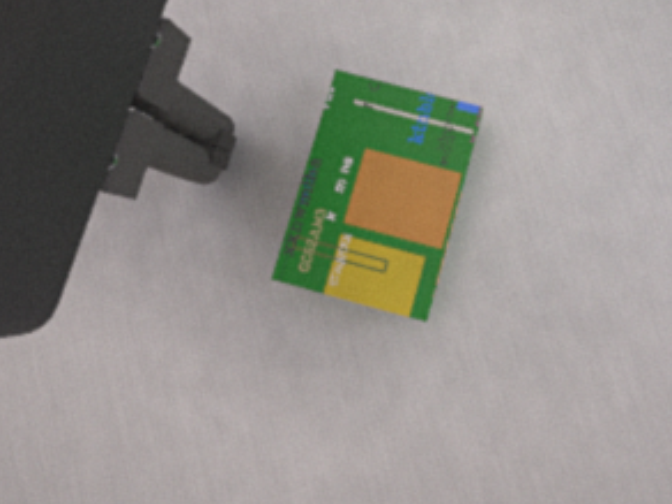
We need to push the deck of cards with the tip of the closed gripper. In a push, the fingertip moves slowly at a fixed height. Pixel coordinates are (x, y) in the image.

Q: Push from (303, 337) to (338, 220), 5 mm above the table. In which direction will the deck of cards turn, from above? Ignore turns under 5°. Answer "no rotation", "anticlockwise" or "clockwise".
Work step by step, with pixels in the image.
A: In the image, it goes mostly up.
The center of mass is at (381, 194).
The push's line passes left of the center of mass.
Pushing up, left of the center of mass, turns it clockwise.
Answer: clockwise
